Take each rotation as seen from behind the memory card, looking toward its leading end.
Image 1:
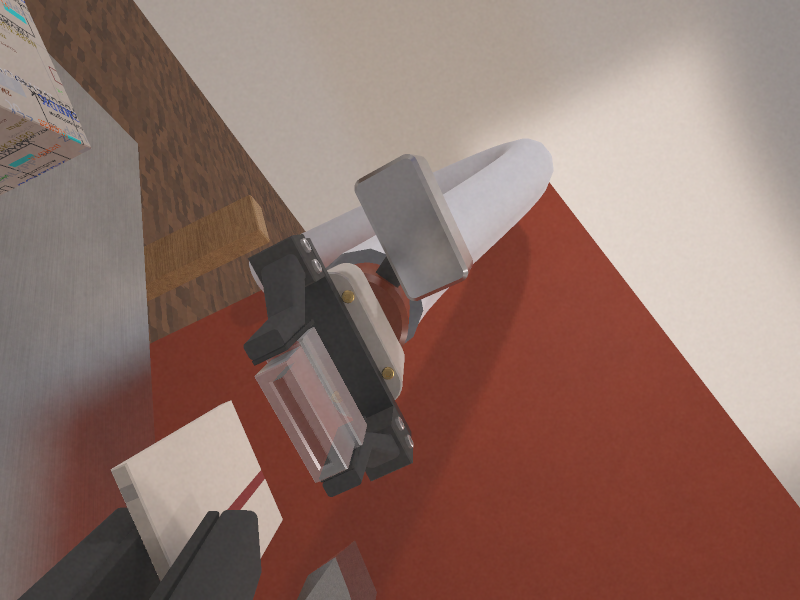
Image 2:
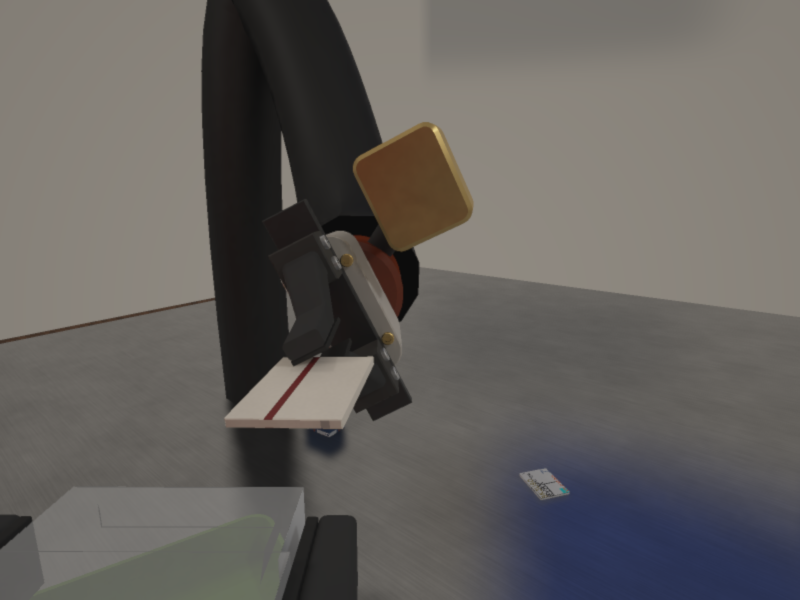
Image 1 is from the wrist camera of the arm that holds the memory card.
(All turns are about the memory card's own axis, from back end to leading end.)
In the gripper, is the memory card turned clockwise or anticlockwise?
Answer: Anticlockwise

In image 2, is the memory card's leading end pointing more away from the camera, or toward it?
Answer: Toward
